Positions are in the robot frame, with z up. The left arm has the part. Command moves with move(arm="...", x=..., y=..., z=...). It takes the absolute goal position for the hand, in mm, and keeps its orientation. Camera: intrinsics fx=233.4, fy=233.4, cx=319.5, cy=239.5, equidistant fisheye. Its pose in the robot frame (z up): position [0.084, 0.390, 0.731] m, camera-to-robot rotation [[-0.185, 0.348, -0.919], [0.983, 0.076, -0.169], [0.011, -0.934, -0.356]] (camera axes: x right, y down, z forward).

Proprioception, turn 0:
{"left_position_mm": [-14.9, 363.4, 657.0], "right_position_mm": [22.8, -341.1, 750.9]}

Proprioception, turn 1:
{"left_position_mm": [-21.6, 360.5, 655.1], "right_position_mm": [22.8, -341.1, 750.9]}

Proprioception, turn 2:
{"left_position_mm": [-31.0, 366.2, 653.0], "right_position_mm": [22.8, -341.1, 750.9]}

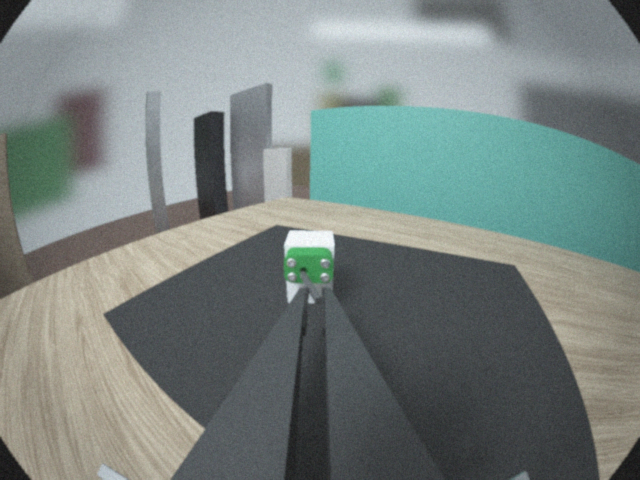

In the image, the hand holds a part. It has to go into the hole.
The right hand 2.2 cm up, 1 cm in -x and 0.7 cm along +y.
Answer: move(arm="right", x=12.8, y=-334.1, z=772.9)
